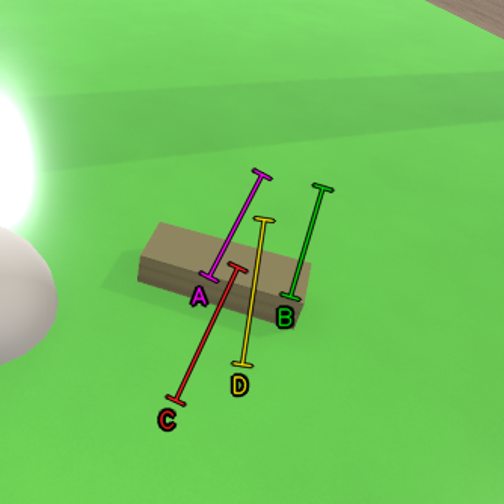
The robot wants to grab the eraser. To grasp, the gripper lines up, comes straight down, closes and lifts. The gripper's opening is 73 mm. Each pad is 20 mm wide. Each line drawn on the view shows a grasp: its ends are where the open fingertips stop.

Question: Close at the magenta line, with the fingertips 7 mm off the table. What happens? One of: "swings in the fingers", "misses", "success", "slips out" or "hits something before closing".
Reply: hits something before closing
